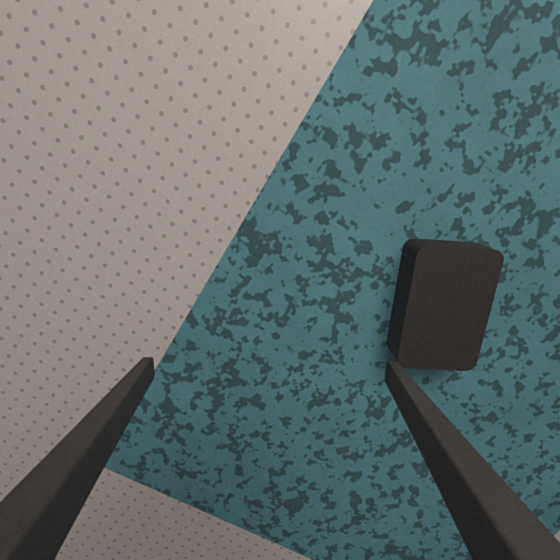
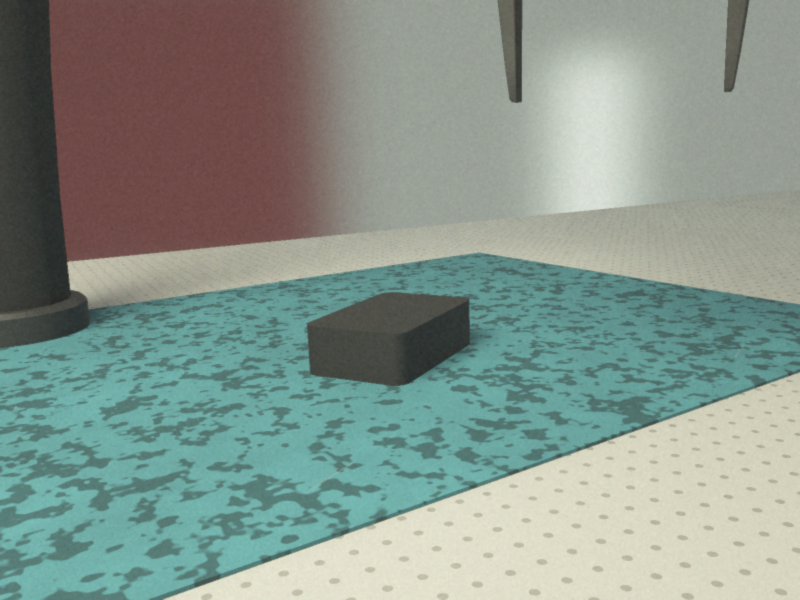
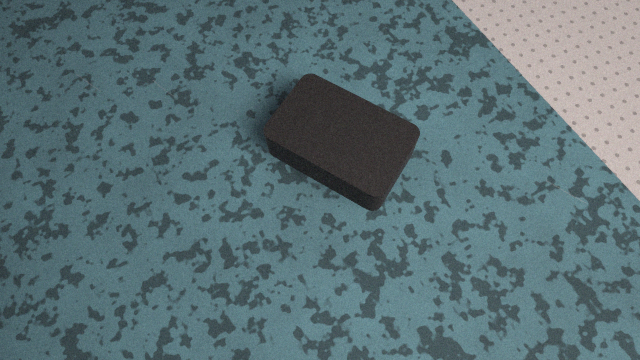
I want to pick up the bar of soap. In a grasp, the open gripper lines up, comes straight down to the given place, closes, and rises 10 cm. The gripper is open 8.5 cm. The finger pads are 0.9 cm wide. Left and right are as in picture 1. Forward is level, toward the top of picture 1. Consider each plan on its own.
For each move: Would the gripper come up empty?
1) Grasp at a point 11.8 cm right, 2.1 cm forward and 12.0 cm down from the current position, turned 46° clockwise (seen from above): Yes.
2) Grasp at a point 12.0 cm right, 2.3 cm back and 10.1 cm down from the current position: Yes.
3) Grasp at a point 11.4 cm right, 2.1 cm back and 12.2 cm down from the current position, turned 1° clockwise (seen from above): No.
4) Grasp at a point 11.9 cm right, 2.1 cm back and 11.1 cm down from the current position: No.
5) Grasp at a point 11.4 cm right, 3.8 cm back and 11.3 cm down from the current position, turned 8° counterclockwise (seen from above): No.
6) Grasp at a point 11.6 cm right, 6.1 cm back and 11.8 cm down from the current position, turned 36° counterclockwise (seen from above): Yes.
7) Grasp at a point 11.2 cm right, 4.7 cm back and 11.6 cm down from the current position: No.
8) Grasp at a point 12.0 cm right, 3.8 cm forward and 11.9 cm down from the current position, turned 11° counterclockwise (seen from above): Yes.
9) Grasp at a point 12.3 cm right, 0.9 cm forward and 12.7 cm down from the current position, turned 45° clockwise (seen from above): Yes.
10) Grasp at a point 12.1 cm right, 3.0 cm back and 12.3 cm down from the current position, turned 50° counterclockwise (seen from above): Yes.
